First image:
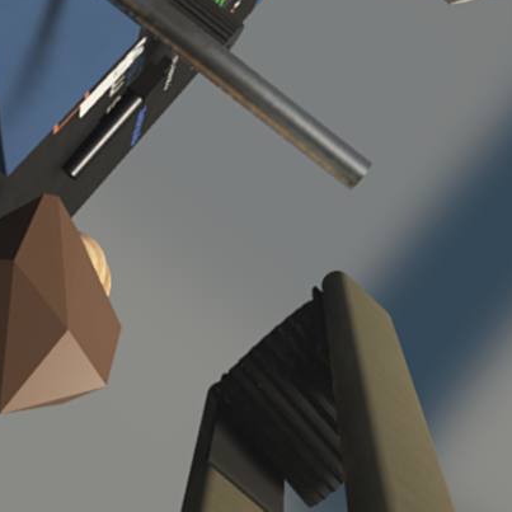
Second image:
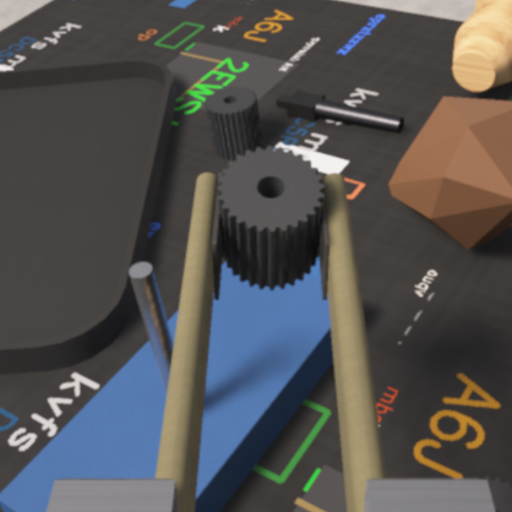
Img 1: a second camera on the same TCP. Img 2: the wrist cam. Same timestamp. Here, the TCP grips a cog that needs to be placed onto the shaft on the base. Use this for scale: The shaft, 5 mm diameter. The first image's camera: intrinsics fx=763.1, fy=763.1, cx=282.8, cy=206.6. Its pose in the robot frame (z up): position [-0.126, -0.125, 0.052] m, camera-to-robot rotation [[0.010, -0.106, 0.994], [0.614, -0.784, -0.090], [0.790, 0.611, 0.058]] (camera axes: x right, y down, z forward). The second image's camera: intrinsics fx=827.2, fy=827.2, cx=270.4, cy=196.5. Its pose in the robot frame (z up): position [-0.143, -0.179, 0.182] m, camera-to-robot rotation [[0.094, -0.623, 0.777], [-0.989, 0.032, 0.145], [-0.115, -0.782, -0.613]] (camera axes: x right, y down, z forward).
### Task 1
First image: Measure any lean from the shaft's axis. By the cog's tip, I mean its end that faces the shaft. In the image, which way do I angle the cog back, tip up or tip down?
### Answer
Tip down
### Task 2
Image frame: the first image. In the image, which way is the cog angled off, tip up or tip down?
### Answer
Tip up
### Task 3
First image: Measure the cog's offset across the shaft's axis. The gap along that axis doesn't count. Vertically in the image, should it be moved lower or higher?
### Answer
Higher
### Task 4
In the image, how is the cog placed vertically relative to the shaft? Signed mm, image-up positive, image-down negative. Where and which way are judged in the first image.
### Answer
-28.2 mm
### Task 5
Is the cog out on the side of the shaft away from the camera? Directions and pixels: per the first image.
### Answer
Yes
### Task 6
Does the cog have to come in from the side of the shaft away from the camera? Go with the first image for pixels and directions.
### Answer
Yes
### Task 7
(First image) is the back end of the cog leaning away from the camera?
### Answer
no
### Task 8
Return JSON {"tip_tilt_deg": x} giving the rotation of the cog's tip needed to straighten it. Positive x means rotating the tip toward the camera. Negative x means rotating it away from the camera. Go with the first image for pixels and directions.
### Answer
{"tip_tilt_deg": 13.9}
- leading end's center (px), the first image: [262, 345]
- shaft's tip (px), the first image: [360, 176]
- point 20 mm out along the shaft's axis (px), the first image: [469, 261]
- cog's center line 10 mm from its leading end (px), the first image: [307, 397]
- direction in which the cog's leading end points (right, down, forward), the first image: [-0.67, -0.72, 0.19]
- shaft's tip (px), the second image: [140, 270]
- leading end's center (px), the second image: [270, 248]
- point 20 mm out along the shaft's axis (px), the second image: [119, 197]
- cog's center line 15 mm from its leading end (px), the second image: [270, 206]
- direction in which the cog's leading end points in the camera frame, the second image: [0.00, 0.59, 0.81]
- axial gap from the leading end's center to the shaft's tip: 4.2 mm
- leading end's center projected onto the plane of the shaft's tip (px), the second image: [273, 263]
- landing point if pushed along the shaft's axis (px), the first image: [239, 328]
